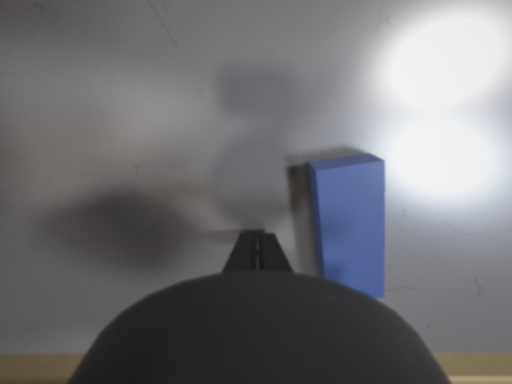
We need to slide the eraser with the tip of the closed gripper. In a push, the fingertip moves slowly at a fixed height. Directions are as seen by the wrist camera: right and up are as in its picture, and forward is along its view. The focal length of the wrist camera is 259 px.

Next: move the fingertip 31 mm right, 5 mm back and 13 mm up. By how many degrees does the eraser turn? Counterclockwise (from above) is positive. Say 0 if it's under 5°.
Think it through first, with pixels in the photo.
The push goes from [257, 242] to [335, 211].
In the photo, it goes mostly right.
The center of mass is at [347, 231].
The push's line passes above the center of mass.
Pushing right, above the center of mass, turns it clockwise.
Answer: -19

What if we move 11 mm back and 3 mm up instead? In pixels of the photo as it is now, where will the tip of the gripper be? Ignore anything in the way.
[257, 239]

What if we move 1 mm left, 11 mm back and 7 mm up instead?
[255, 229]

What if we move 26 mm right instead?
[318, 242]
